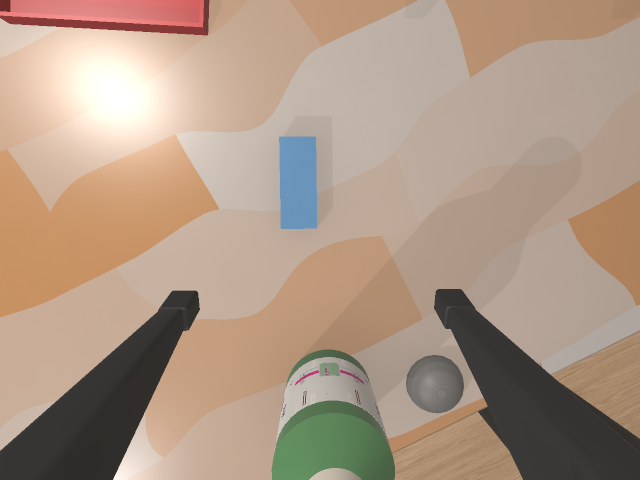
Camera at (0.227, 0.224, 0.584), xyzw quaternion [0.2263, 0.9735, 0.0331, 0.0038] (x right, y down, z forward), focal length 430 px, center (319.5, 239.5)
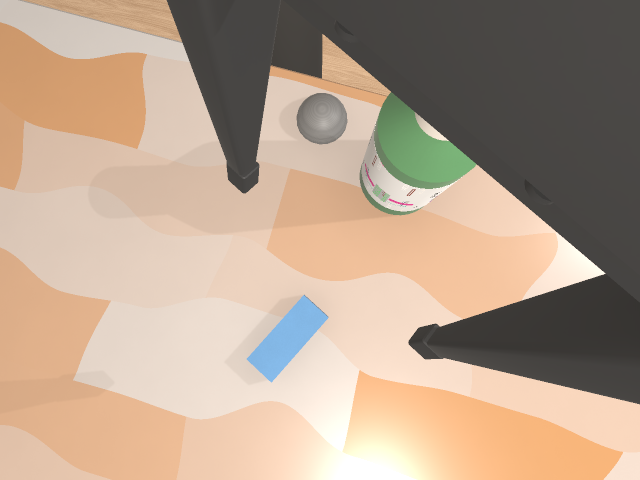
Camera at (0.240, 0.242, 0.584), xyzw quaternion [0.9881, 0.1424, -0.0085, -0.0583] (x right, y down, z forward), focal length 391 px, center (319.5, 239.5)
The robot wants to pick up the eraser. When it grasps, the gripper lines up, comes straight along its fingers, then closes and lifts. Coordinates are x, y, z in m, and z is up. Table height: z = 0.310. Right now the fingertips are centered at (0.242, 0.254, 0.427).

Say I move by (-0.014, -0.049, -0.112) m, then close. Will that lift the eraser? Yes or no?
Yes

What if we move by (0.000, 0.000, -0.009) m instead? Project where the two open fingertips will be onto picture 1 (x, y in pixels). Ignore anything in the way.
(205, 296) and (428, 294)

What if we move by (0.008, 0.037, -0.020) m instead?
(235, 377) and (440, 375)

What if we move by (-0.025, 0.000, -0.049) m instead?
(273, 257) and (453, 256)

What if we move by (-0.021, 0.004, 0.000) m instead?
(255, 285) and (490, 284)
